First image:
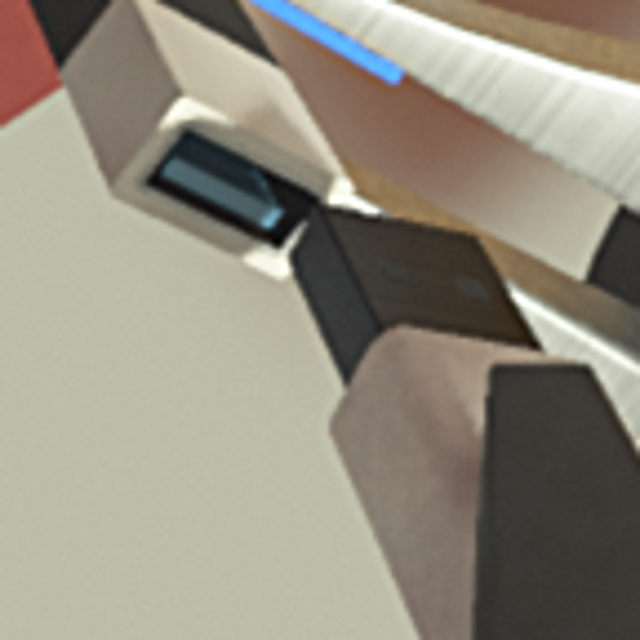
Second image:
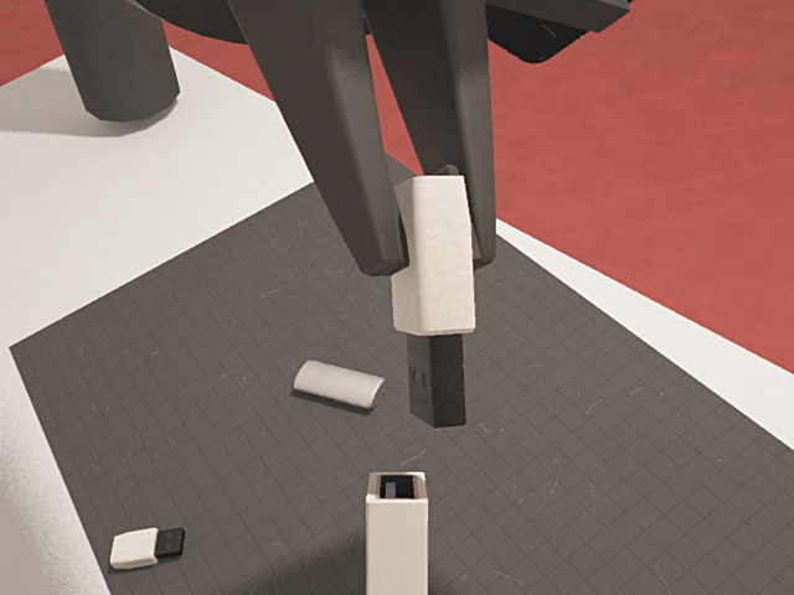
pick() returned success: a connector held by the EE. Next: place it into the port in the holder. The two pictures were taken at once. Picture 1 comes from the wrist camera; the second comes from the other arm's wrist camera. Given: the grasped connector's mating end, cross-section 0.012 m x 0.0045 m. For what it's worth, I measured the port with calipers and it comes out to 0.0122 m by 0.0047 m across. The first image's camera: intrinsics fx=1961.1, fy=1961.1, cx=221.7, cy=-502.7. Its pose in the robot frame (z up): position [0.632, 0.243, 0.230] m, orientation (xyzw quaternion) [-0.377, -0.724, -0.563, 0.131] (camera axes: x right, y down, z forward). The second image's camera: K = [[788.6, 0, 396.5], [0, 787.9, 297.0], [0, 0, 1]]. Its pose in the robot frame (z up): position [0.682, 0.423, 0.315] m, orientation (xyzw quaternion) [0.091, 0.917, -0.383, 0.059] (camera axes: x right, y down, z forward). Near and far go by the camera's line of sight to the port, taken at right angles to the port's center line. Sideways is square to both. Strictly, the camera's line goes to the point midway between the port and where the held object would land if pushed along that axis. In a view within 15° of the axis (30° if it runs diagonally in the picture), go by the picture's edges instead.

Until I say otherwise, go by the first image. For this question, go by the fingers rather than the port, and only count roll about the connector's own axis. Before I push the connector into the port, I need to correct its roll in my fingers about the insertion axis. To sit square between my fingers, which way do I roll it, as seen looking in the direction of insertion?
Counterclockwise
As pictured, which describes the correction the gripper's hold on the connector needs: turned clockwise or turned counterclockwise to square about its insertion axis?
It needs to be turned counterclockwise.
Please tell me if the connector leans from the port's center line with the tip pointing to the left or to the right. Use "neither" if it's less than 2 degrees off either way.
Right
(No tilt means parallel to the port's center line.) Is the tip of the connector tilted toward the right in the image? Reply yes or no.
yes
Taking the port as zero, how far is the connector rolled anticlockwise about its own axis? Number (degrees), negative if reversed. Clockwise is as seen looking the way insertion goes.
+13.6
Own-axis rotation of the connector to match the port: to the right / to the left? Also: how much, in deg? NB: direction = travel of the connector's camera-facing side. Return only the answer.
Right, 13.6 degrees
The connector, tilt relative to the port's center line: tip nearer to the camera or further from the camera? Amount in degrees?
Nearer, 1.3 degrees
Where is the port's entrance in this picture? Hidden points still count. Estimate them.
(234, 190)
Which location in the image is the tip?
(382, 245)
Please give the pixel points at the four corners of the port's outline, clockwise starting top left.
(186, 125), (323, 196), (280, 252), (141, 183)
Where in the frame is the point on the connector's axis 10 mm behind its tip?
(446, 367)
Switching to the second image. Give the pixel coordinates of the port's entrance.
(396, 486)
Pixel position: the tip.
(437, 419)
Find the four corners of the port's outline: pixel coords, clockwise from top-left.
(380, 475), (413, 475), (414, 499), (379, 499)
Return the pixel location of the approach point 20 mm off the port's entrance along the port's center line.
(396, 343)
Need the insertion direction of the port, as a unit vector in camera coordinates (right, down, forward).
[0.00, 1.00, 0.03]
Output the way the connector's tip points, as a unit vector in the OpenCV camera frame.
[0.05, 1.00, 0.03]
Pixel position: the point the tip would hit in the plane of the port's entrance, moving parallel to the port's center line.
(436, 493)
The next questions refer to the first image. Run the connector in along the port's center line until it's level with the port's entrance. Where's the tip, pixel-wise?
(321, 144)
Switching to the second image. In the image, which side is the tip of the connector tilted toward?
Right
